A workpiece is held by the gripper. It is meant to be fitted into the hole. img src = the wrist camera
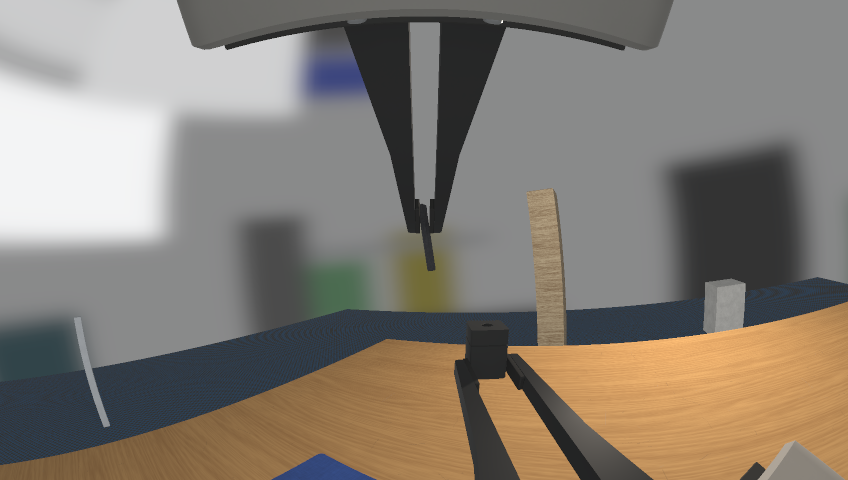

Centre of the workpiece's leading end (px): [431, 270]
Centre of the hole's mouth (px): [486, 325]
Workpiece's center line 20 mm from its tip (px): [426, 234]
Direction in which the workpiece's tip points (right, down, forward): [0.15, 0.98, 0.10]
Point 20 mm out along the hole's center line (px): [488, 282]
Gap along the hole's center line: 22.9 mm
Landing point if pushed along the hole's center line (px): [430, 311]
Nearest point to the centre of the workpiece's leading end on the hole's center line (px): [488, 275]

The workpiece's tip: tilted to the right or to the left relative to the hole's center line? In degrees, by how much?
8.6 deg right

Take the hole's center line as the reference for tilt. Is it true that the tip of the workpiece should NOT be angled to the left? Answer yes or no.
no

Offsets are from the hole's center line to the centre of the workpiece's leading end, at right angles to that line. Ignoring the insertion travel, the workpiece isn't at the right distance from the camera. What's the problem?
It's too far from the camera.

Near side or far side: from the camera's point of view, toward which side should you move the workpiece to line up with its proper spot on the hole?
Near side

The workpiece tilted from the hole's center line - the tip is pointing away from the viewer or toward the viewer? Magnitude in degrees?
7.8 deg away

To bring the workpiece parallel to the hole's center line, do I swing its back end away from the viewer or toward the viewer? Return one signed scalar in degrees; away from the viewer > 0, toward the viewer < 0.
+7.8

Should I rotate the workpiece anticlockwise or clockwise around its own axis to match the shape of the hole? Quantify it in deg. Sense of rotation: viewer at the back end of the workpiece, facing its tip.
Unclear from this view: somewhere between 26.0 deg clockwise and 26.0 deg anticlockwise. I'd look again from closer, or from another side.
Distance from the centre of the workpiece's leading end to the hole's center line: 39.3 mm
